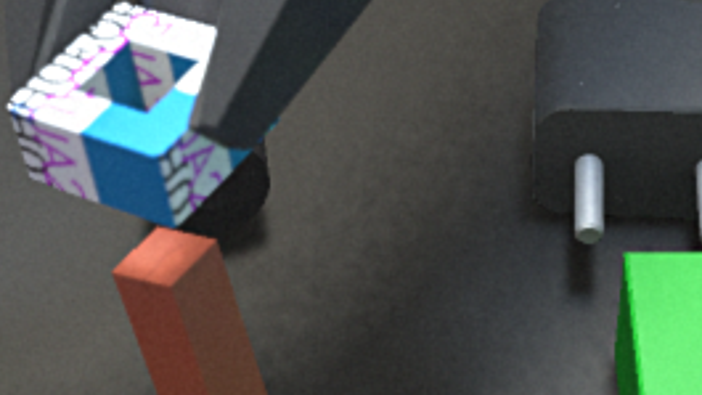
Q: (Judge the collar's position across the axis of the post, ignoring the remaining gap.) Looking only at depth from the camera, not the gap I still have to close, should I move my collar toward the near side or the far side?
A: Toward the near side.
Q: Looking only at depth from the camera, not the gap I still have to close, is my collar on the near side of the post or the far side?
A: It's on the far side.
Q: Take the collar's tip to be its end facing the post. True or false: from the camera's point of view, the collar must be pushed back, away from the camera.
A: False
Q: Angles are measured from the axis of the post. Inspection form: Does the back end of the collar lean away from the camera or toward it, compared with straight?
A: The back end leans 8° toward the camera.
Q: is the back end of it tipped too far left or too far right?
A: right
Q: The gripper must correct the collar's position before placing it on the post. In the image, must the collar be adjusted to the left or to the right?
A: To the left
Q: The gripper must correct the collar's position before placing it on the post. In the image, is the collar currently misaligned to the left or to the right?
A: To the right
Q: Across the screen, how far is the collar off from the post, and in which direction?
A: 3.0 mm to the right
